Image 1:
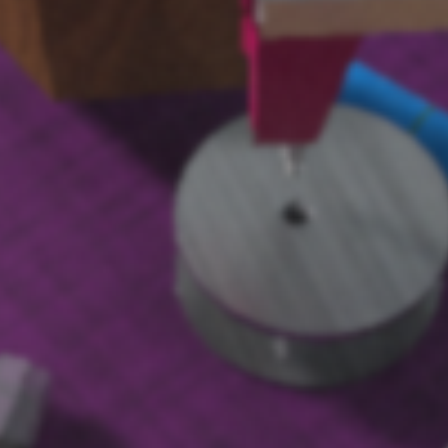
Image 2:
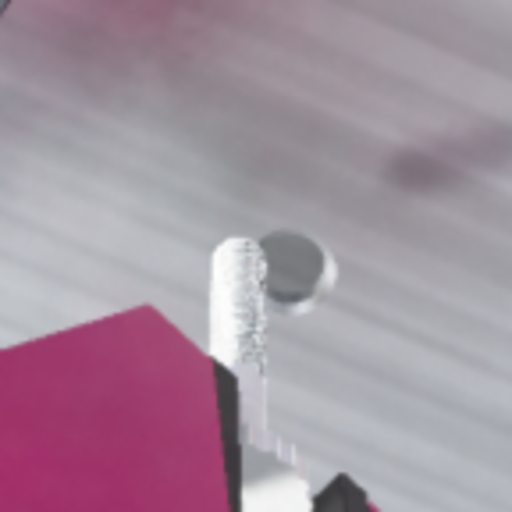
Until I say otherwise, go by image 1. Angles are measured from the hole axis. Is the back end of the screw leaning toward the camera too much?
Yes

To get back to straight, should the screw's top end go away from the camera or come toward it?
Away

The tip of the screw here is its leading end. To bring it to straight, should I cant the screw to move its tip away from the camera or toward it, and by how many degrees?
Tip toward the camera, 6°

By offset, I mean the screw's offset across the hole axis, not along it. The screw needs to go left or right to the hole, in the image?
Right

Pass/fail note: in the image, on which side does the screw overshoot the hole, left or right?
Left

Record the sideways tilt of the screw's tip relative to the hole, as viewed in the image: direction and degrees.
Right, 6°

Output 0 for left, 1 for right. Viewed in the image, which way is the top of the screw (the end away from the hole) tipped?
0

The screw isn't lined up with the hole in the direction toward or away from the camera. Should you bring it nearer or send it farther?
Nearer
